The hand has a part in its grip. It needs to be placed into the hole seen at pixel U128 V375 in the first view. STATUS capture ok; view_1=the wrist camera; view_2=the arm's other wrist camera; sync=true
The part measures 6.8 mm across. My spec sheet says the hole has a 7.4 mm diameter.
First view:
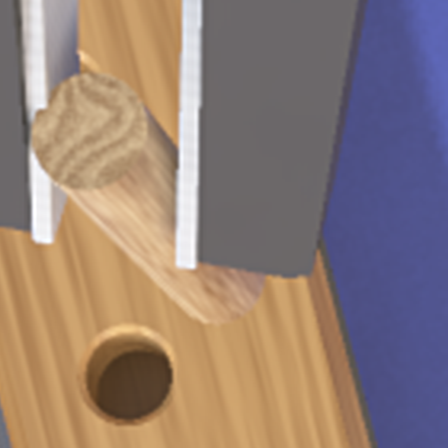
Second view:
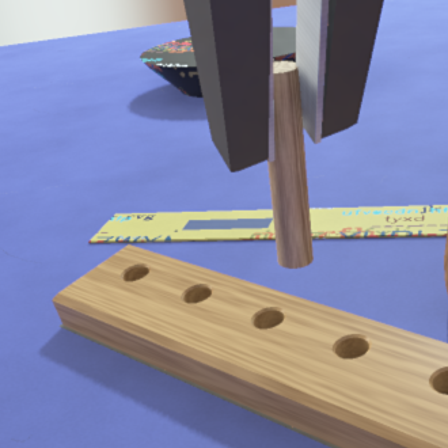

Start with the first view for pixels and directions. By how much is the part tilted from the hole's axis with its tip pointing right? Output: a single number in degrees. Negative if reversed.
8

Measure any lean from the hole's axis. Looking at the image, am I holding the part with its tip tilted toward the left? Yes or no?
No

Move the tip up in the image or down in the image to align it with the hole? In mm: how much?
2.2 mm down

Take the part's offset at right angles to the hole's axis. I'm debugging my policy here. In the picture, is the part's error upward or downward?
Upward
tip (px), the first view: (218, 277)
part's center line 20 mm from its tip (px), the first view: (154, 205)
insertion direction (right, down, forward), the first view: [0.11, 0.03, 0.99]
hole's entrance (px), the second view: (351, 346)
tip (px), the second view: (295, 259)
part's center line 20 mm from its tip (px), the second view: (286, 160)
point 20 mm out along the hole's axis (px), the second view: (335, 269)
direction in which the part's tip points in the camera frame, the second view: [0.09, 0.84, 0.53]
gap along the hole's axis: 28.2 mm
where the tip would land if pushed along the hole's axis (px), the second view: (323, 372)
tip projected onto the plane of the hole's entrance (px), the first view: (241, 347)
